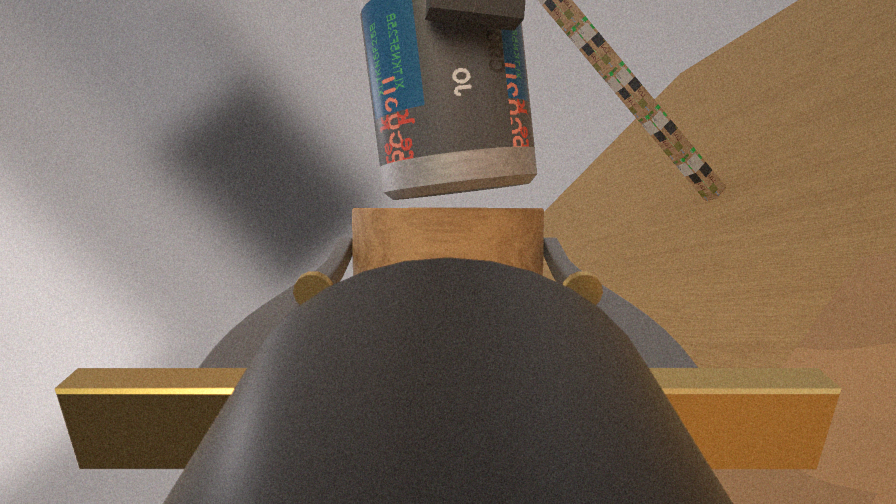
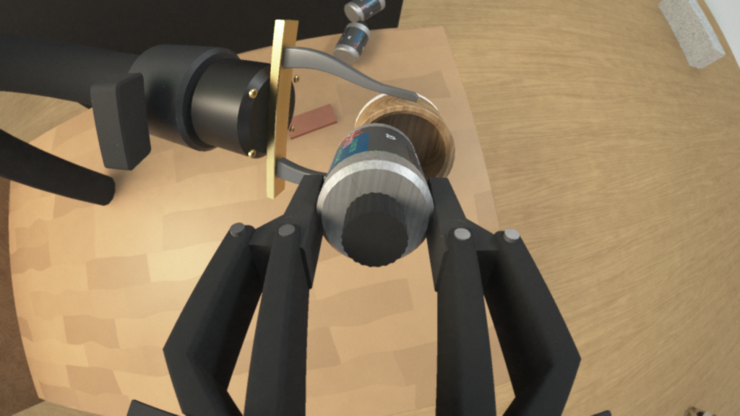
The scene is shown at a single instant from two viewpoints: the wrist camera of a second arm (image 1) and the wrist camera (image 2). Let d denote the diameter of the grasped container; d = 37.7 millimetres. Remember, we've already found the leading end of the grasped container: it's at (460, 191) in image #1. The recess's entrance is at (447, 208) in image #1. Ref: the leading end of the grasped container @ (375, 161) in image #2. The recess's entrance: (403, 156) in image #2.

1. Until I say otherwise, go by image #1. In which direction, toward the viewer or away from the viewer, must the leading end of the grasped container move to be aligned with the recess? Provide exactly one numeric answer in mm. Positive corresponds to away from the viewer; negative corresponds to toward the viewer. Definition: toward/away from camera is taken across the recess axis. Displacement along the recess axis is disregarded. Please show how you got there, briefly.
Image #1: leading end at (460, 191), recess at (447, 208)
Image #2: leading end at (375, 161), recess at (403, 156)
Let g be the gap along the axis, d the offset away from image #1's camera, and s the offset to the right in image #1
s ≈ 3.3 mm
In image #1 it looks 4.0 mm out along the axis: 1.0 g = 4.0
In image #2 it looks -12.9 mm across the axis (right is positive): 0.93 d - 0.37 s = -12.9
Solving: g = 4.0 mm, d = -12.6 mm
Answer: 12.6

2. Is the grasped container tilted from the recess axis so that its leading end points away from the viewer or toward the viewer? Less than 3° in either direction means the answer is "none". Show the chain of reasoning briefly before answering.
Leading end at (460, 191)
30 mm back along its center line: (446, 67)
If it were straight, that would be at (461, 67)
The difference has a component of 0.6 px toward the viewer
At about 1.1 px/mm, that's 0.6 / 1.1 = 0.5 mm
Its tail end leans asin(0.5 / 30) = 1° that way, so its leading end points away from the viewer
Answer: none

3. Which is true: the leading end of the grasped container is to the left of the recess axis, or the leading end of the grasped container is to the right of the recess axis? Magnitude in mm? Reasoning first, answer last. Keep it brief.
Leading end at (460, 191), recess at (447, 208)
Gap along the axis ≈ 3.9 mm
Pushed straight in, it lands at (460, 207)
Its miss has a component of 12.9 px to the right
Scale that way ≈ 3.88 px/mm
Offset = 12.9 / 3.88 = 3.3 mm
Answer: 3.3 mm right

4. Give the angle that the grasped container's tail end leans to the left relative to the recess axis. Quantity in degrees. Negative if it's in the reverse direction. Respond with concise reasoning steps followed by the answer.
Leading end at (460, 191)
30 mm back along its center line: (446, 67)
If it were straight, that would be at (461, 67)
The difference has a component of 14.7 px to the left
At about 4.15 px/mm, that's 14.7 / 4.15 = 3.5 mm
Its tail end leans asin(3.5 / 30) = 7° that way, so its leading end points to the right
Answer: 7
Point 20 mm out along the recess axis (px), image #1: (447, 133)
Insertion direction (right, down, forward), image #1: [0.00, 1.00, 0.08]
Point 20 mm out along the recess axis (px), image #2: (406, 176)
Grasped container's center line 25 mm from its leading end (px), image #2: (375, 182)
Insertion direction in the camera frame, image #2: [0.01, -0.57, 0.82]
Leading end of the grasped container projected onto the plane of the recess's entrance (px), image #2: (376, 157)

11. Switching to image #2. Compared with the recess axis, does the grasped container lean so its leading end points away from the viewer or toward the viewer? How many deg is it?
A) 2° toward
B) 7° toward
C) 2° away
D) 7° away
D

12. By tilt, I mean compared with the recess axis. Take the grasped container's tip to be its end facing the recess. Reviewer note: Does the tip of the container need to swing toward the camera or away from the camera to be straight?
The tip needs to swing 7° toward the camera.
